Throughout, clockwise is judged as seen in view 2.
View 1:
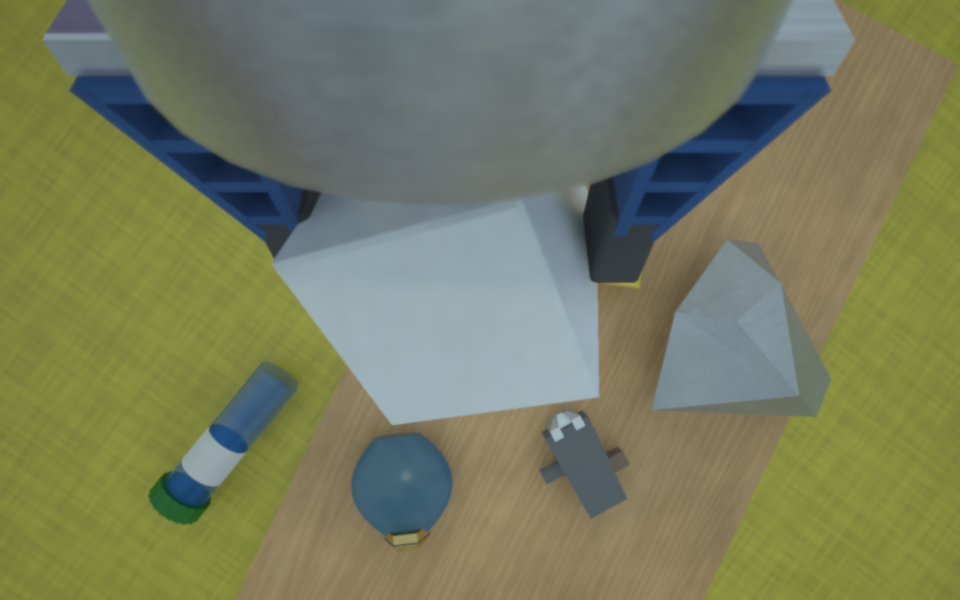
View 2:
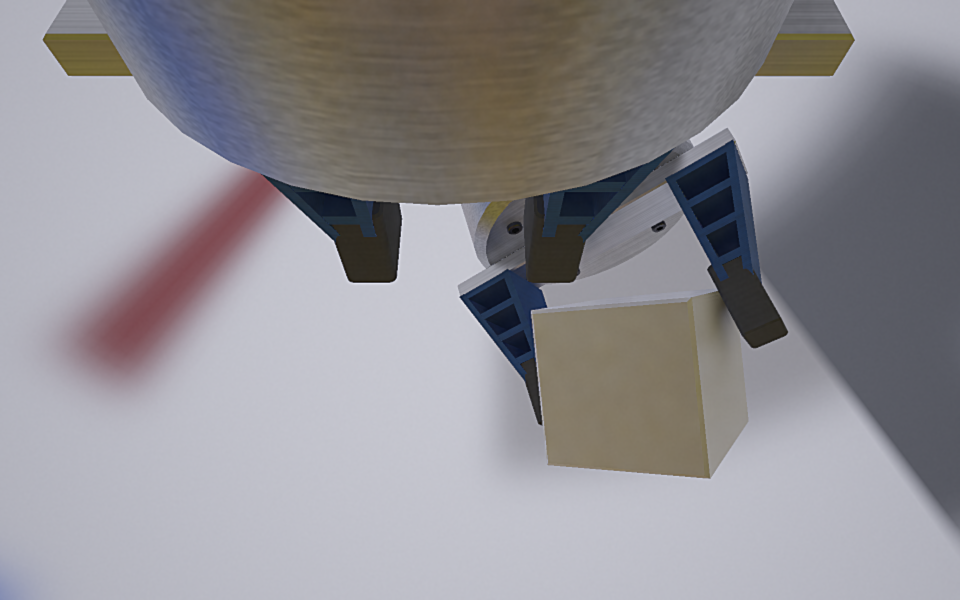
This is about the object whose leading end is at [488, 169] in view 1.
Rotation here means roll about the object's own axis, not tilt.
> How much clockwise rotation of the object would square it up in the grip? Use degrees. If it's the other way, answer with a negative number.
-22

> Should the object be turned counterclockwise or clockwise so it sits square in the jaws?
Counterclockwise
